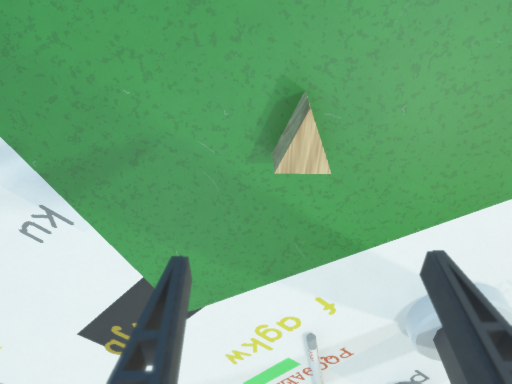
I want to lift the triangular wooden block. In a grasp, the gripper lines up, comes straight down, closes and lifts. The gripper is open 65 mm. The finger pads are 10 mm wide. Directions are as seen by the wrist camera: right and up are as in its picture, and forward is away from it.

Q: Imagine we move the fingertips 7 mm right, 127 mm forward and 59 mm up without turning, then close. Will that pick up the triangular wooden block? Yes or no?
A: Yes
